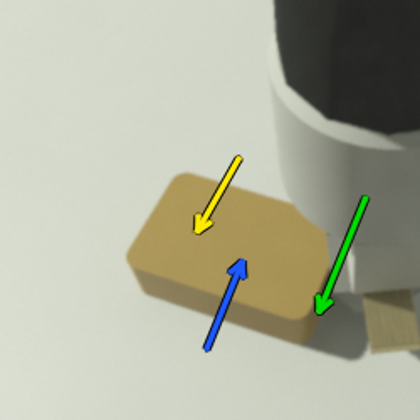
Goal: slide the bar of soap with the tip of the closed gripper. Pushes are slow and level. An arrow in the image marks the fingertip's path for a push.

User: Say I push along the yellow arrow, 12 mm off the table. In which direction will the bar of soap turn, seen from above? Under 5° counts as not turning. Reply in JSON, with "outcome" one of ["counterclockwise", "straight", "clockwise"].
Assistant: {"outcome": "counterclockwise"}
